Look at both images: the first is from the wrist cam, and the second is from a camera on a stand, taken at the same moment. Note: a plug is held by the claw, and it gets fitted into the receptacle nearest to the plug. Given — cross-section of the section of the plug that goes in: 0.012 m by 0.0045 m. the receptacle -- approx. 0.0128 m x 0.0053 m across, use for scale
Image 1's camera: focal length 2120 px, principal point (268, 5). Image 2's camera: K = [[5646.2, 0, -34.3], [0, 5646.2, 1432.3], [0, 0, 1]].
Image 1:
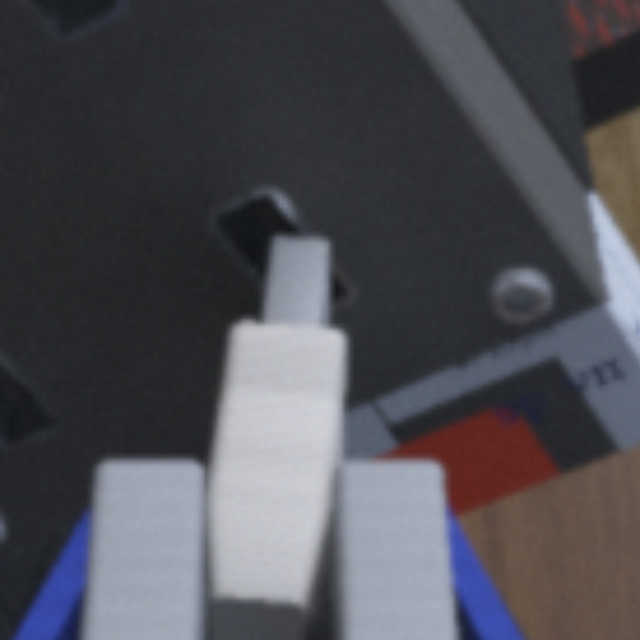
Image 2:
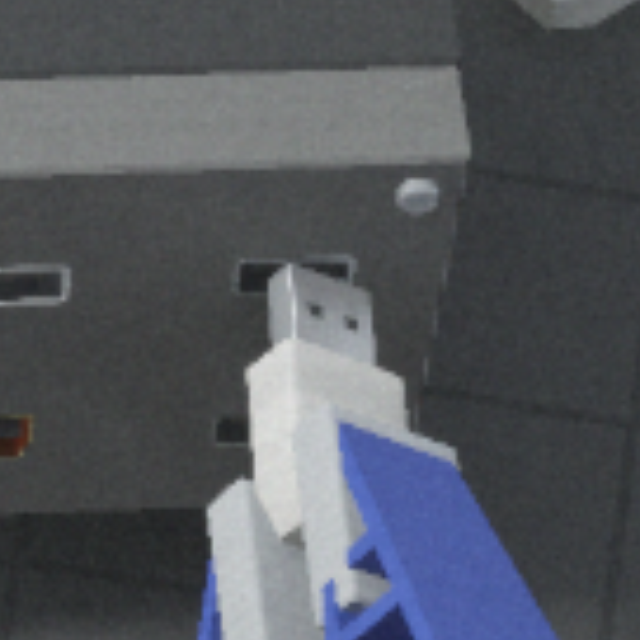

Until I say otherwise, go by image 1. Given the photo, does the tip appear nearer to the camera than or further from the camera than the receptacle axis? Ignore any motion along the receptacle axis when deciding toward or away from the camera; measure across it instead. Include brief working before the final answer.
Image 1: tip at (300, 292), receptacle at (282, 257)
Image 2: tip at (318, 285), receptacle at (293, 276)
Let g be the gap along the axis, d the offset away from image 1's camera, and s the offset to the right in image 1
s ≈ 1.4 mm
In image 1 it looks 2.8 mm out along the axis: 0.67 g + 0.74 d = 2.8
In image 2 it looks 2.8 mm across the axis (right is positive): 0.75 d + 0.66 s = 2.8
Solving: g = 1.4 mm, d = 2.5 mm
Final answer: Further
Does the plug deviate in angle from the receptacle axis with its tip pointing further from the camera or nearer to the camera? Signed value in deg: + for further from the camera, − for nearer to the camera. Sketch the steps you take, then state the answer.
If it were straight, the plug would be seen about 43° from end-on
It's seen about 44° from end-on
Its rear end leans 44 - 43 = 1° further from the camera, so its tip points nearer to the camera
Final answer: -1
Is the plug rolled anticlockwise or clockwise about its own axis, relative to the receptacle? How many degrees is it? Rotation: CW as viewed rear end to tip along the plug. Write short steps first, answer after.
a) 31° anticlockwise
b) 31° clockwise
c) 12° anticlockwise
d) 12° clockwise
Across its tip, its midline runs from (272, 290) to (329, 294)
Matched to the receptacle, that would run from (276, 301) to (325, 283)
So it's rolled about 31° clockwise
Final answer: b
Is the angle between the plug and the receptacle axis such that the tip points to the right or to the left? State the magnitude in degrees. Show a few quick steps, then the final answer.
Tip at (300, 292)
30 mm back along its center line: (264, 600)
If it were straight, that would be at (307, 597)
The difference has a component of 42.2 px to the left
At about 14.69 px/mm, that's 42.2 / 14.69 = 2.9 mm
Its rear end leans asin(2.9 / 30) = 6° that way, so its tip points to the right
Final answer: Right, 6°
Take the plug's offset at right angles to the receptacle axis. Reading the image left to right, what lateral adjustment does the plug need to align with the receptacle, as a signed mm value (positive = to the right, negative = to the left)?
-1.4 mm
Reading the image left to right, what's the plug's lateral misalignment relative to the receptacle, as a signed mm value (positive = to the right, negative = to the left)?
+1.4 mm
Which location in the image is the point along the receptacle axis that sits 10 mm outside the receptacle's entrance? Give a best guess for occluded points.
(283, 347)
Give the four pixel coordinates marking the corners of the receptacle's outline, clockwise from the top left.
(211, 218), (269, 191), (351, 295), (295, 319)
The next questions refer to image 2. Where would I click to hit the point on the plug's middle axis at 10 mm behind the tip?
(324, 358)
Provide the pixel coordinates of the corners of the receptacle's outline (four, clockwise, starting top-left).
(241, 263), (349, 259), (344, 288), (237, 292)
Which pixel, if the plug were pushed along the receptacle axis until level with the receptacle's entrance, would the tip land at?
(317, 275)
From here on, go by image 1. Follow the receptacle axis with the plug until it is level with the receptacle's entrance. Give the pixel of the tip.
(300, 279)
